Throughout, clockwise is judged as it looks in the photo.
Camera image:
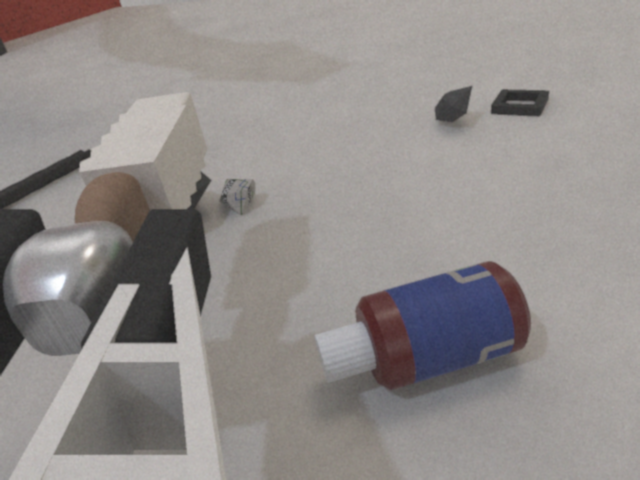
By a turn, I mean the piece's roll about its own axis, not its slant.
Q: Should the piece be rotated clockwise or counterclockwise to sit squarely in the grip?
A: Clockwise
